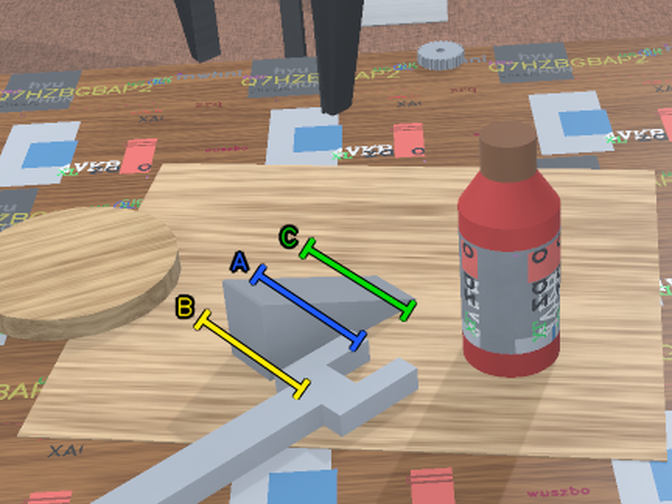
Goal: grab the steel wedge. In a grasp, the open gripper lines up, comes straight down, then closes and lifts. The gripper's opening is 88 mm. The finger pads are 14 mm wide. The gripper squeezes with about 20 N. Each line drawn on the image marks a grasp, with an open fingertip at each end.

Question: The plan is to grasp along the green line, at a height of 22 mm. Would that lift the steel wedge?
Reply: No
